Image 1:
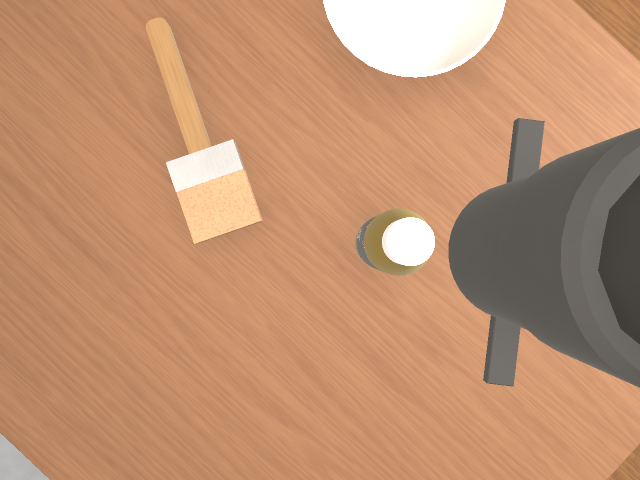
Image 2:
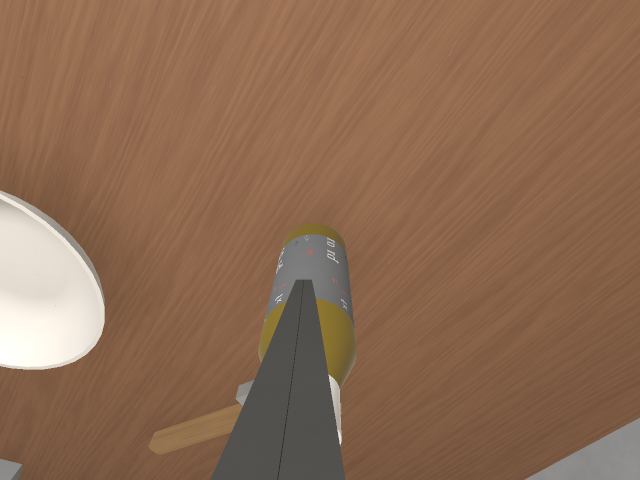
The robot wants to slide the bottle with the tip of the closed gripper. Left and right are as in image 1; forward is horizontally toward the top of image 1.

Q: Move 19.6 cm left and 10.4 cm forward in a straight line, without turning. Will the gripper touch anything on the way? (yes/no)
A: yes
